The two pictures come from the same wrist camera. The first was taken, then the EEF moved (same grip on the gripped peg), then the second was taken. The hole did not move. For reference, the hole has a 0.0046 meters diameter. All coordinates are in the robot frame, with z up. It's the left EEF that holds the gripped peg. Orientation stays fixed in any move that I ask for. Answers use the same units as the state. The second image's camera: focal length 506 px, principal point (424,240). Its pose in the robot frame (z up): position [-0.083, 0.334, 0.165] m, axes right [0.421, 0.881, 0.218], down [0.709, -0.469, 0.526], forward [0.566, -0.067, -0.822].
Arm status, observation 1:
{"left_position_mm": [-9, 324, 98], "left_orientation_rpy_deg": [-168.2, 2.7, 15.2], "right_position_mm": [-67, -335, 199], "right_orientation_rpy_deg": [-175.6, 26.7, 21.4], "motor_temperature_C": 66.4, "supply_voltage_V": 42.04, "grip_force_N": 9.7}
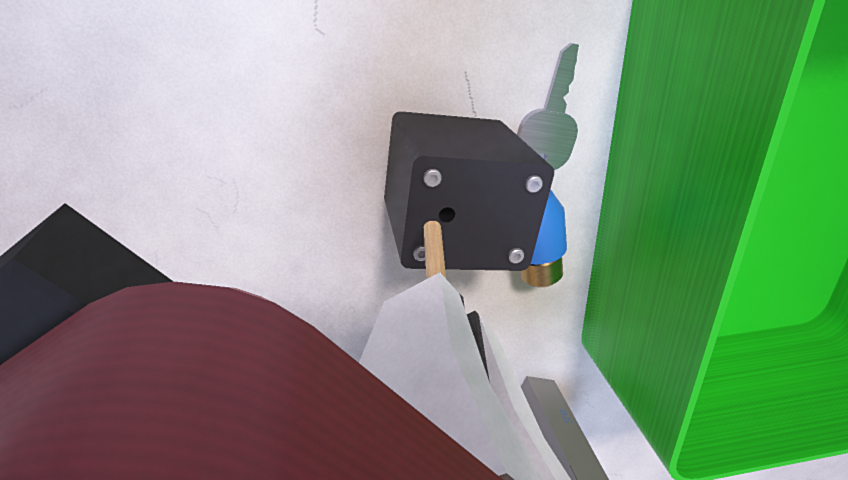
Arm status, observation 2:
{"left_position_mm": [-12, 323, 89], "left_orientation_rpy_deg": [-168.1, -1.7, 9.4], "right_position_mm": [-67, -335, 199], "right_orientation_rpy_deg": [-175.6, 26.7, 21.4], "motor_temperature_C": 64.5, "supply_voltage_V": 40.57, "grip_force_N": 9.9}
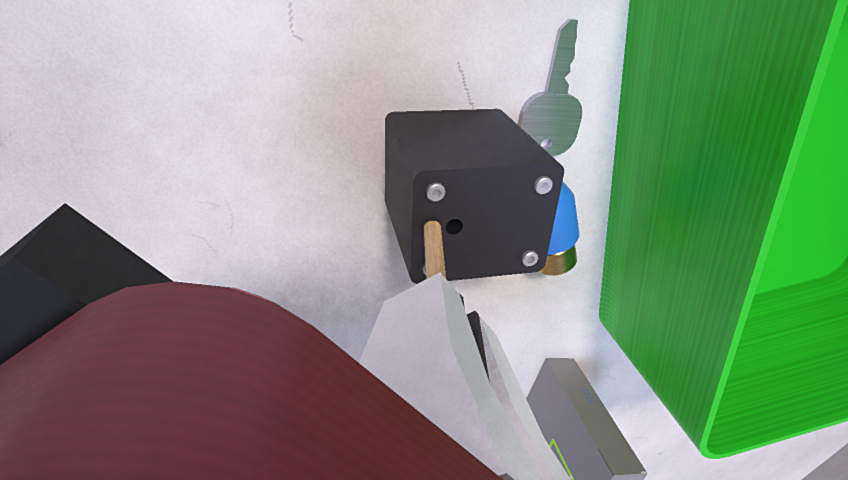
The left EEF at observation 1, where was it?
[-9, 324, 98]
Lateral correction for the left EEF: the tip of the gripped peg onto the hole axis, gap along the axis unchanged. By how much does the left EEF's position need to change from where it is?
[3, 5, 0]
